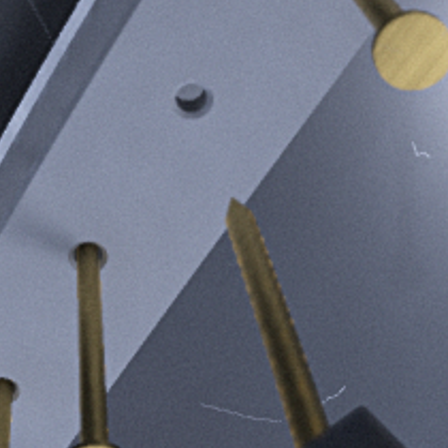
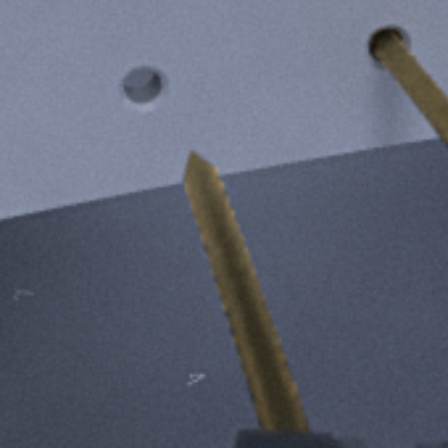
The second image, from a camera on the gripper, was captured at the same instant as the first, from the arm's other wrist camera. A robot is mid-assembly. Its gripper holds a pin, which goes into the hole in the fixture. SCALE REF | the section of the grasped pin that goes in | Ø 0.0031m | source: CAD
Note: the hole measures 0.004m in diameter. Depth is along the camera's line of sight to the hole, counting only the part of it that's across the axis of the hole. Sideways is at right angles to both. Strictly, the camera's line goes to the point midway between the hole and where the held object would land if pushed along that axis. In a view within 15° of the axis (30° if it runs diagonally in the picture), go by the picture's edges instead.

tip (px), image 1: (232, 199)
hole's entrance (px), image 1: (191, 100)
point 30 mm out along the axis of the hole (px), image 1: (222, 221)
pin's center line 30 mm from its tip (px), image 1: (288, 363)
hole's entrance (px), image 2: (143, 89)
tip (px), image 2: (192, 152)
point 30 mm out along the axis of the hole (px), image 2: (206, 241)
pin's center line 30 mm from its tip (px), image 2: (261, 355)
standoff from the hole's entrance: 20.7 mm
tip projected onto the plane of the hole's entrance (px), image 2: (149, 58)
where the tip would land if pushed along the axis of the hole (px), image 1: (210, 119)
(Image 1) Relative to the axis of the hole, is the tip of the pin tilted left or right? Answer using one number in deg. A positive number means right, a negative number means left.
-2
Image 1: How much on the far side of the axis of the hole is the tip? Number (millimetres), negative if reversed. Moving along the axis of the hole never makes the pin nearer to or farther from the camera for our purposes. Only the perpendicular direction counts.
3.2
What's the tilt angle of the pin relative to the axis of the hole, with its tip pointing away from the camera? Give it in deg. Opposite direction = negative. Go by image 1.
1
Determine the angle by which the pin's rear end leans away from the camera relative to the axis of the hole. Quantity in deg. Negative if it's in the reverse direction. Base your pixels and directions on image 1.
-1
